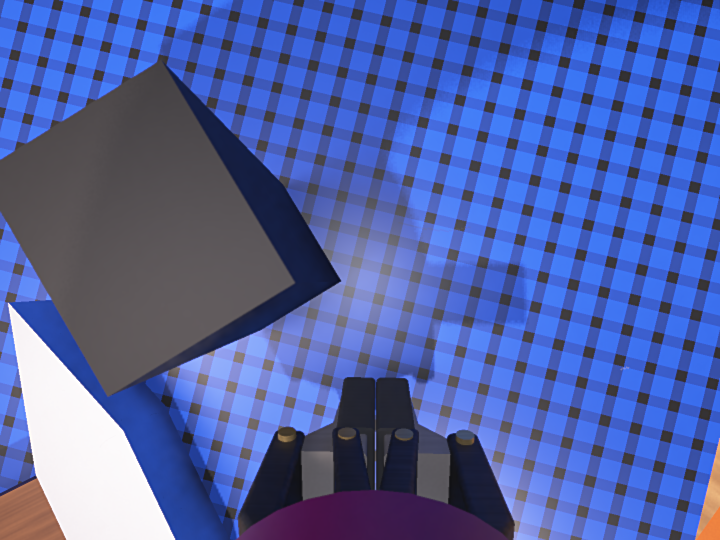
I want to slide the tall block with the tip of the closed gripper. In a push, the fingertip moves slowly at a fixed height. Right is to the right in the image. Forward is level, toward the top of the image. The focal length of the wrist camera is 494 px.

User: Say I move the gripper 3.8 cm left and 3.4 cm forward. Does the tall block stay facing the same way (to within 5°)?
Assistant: No

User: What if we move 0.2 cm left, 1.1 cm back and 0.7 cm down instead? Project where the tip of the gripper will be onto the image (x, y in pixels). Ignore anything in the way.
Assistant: (368, 436)

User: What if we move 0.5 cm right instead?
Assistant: (391, 410)

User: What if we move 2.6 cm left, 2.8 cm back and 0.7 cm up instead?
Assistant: (291, 505)
